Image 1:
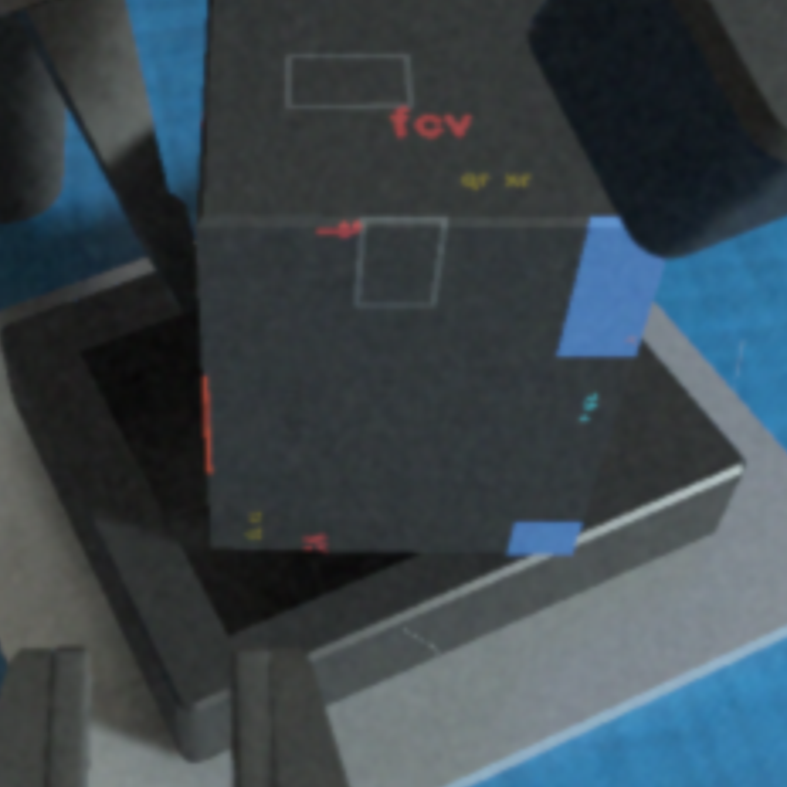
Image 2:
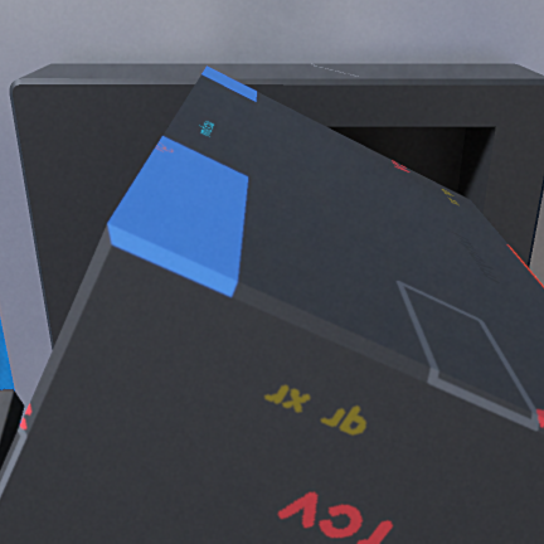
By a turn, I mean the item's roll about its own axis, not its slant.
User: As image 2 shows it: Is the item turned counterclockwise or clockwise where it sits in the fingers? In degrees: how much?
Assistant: Clockwise, 27°
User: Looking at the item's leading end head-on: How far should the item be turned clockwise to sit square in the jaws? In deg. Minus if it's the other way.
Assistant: 27
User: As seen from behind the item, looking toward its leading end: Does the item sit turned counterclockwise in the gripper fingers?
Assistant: No
